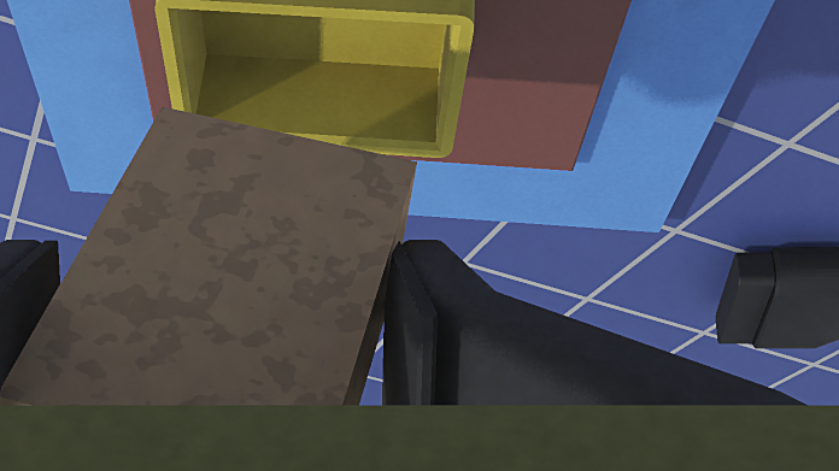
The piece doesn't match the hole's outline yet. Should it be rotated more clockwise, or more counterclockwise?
It should be rotated more counterclockwise.

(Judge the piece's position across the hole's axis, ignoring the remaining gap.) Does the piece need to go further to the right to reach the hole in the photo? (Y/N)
Y

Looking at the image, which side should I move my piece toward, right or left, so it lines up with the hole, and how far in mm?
Right, 1.9 mm

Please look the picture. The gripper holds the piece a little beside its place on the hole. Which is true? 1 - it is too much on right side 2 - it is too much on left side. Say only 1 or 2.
2

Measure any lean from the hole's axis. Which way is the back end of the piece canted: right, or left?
It's canted left.

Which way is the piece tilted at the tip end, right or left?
Right

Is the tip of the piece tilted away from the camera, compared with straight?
Yes

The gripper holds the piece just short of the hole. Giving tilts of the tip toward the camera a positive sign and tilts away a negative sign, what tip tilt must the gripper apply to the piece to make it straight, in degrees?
+12°

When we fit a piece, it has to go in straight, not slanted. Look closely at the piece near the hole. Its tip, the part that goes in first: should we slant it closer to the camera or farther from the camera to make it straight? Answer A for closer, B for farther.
A
